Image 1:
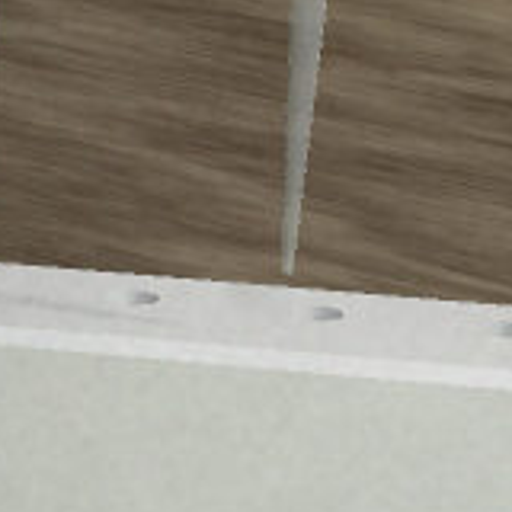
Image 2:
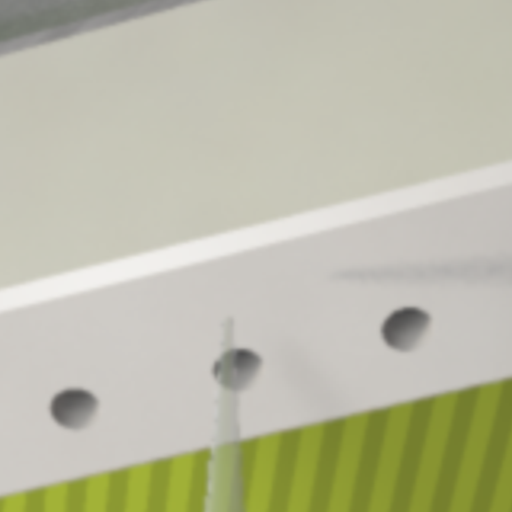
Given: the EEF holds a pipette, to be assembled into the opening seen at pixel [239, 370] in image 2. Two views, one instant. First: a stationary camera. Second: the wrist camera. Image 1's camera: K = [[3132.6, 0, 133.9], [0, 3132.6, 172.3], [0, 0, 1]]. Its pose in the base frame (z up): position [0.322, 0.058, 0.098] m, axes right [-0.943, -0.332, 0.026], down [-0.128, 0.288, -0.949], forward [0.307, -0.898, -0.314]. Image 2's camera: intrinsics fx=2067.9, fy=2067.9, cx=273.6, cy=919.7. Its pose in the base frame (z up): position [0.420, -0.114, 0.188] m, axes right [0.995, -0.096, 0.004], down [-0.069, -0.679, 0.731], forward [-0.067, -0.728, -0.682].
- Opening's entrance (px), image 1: [315, 313]
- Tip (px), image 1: [286, 272]
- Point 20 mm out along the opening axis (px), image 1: [326, 129]
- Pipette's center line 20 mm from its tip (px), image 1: [302, 81]
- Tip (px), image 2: [228, 320]
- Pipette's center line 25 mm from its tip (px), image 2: [225, 472]
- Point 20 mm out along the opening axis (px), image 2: [242, 484]
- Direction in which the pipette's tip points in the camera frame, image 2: [0.00, -0.79, 0.61]
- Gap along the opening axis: 7.4 mm
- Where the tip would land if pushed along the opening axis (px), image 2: [227, 279]
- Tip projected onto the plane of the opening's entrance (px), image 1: [283, 342]
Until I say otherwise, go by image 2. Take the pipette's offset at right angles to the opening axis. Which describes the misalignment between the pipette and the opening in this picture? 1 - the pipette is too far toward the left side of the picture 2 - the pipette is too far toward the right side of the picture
1
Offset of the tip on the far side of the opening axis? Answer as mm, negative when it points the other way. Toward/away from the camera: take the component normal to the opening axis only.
-12.2
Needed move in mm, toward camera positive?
-12.2 mm
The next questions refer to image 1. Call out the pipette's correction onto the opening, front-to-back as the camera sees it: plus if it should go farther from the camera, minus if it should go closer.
+11.8 mm
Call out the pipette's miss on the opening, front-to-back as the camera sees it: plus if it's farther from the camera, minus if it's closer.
-11.8 mm
